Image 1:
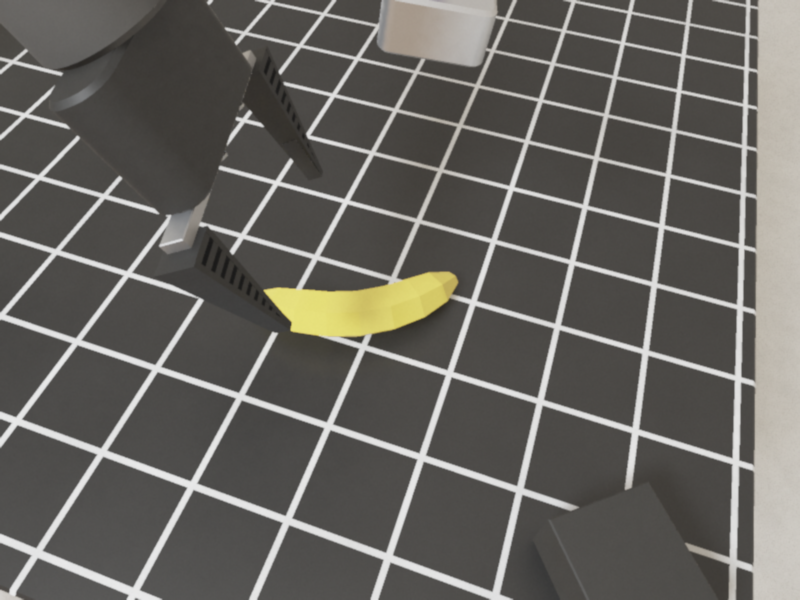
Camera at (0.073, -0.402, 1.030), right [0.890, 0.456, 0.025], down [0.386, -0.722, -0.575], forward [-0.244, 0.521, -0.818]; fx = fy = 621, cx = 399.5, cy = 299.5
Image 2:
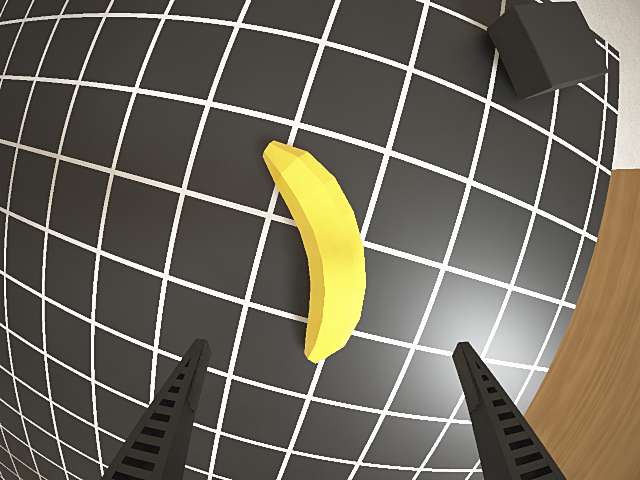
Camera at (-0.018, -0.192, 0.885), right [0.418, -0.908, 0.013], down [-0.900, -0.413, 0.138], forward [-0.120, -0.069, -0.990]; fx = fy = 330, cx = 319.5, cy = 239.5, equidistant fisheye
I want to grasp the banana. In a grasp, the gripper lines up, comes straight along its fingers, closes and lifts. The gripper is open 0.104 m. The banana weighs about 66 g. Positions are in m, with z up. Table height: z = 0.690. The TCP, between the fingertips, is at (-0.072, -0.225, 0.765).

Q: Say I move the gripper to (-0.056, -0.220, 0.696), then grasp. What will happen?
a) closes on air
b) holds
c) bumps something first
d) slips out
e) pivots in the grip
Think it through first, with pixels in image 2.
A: Open fingertips: (243, 270) and (416, 274)
Their height above the table: 0.006 m
Way in: clear.
The fingers overlap it by 0.025 m from their tips.
Width at the pads: 0.032 m
Once gripped, the pads press on it head-on.
Weight: about 66 g
Center of mass: (324, 255)
The pads can hold that.
Answer: b

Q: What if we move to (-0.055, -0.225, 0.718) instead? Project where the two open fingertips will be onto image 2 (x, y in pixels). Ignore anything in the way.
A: (245, 283) and (436, 286)

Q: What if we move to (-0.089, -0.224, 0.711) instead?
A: (225, 328) and (403, 332)

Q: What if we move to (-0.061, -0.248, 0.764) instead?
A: (269, 347) and (502, 341)
